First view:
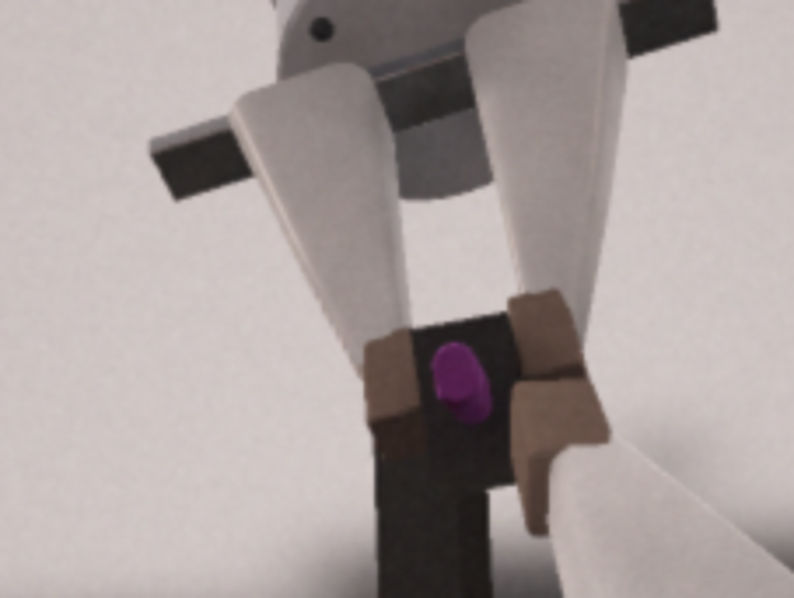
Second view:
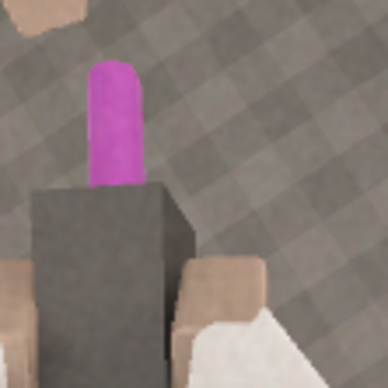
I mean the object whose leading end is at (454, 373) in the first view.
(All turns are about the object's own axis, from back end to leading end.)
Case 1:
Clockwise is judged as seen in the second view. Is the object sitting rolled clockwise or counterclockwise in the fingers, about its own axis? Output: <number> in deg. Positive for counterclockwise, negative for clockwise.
5.2
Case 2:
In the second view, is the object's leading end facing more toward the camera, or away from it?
away
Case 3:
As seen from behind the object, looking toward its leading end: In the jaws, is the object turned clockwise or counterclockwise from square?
counterclockwise
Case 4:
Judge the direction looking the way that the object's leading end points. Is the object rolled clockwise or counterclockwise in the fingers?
counterclockwise
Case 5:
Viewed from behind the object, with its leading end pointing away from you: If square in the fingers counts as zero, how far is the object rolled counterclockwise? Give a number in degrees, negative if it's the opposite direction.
5.2
